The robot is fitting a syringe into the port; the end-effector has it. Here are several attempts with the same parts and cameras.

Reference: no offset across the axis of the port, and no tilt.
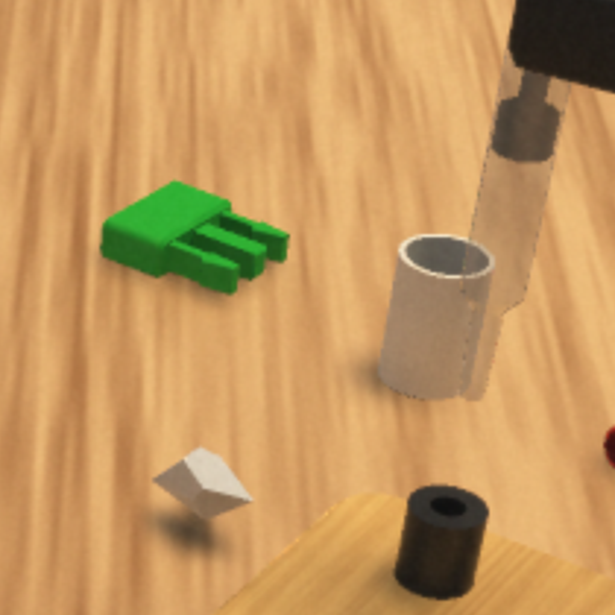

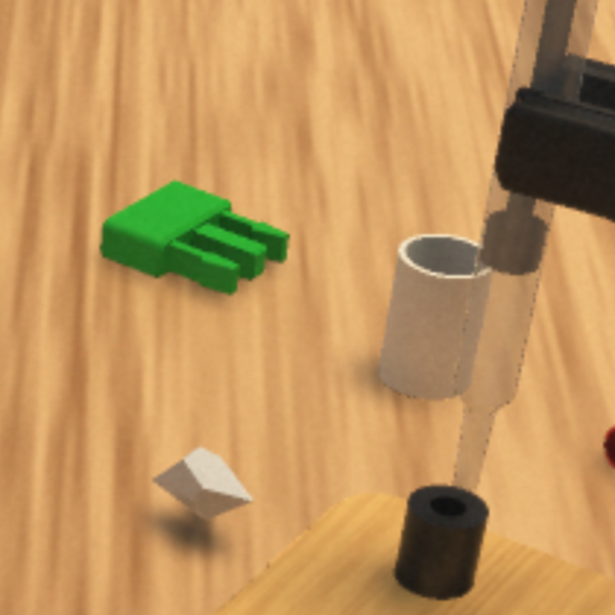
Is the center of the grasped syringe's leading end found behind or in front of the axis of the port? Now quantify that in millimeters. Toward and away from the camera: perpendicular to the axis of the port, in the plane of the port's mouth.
Behind, 3 mm
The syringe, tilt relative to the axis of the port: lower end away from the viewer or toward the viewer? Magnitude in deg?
Away, 2°
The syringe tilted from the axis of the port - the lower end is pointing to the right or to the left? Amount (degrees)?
0°
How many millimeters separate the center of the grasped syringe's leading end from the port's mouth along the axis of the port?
3 mm

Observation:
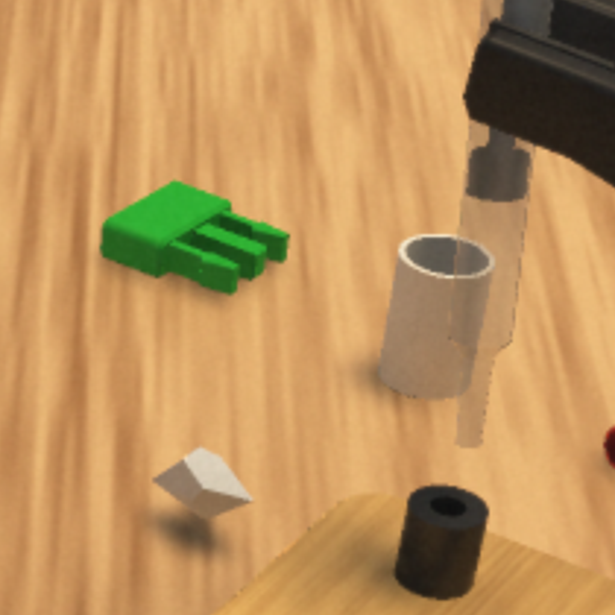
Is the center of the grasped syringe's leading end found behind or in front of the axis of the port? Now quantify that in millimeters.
Behind, 4 mm
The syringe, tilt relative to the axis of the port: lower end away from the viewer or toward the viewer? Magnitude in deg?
Toward, 8°
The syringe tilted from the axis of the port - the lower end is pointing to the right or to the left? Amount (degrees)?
Right, 5°
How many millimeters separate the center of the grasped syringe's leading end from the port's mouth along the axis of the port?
10 mm

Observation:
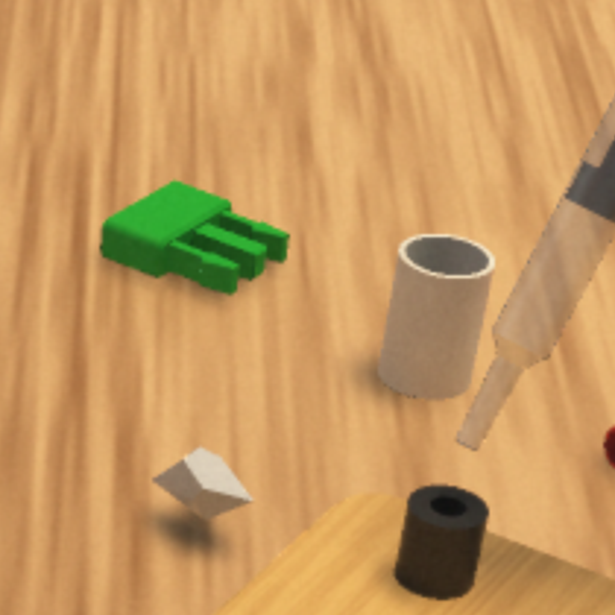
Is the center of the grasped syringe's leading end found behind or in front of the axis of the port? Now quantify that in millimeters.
Behind, 2 mm
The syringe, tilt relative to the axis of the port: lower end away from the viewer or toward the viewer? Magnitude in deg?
Toward, 23°
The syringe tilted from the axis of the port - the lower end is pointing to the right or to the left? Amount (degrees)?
Left, 17°
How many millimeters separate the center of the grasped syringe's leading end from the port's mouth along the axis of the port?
10 mm
